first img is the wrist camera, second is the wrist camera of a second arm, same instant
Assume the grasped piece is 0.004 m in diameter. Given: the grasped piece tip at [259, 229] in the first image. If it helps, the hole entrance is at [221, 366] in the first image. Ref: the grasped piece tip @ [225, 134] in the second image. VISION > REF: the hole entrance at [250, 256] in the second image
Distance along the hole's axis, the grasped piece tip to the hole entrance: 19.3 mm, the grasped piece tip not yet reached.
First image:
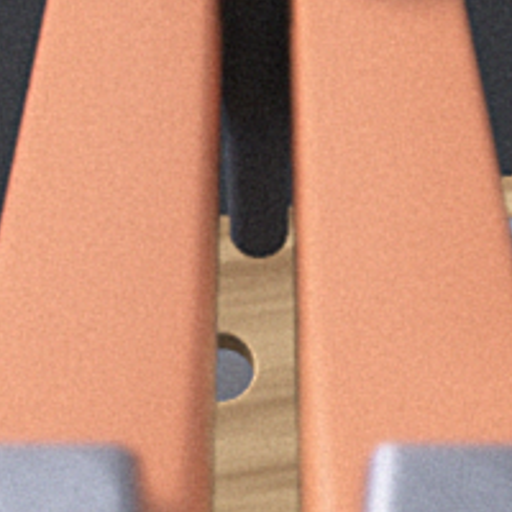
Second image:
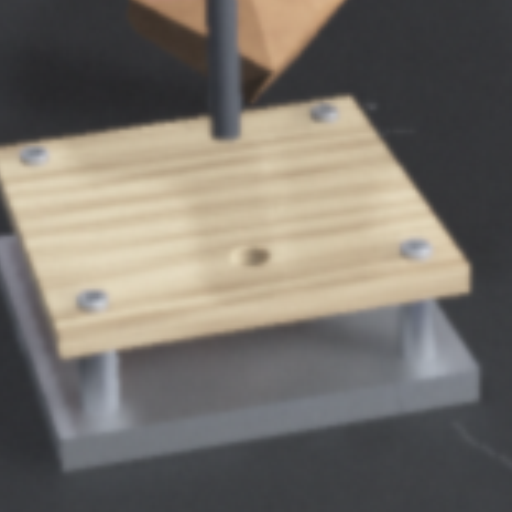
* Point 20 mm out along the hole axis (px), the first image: [217, 268]
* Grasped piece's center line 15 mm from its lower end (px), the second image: [221, 25]
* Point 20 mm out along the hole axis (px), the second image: [244, 118]
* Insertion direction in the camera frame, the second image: [0.05, 0.90, 0.43]
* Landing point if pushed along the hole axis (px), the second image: [232, 268]
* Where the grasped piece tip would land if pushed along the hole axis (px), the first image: [258, 328]
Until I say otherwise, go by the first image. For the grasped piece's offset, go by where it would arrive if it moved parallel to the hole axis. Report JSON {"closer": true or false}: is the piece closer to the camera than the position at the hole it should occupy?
{"closer": false}
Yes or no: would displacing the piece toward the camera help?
Yes
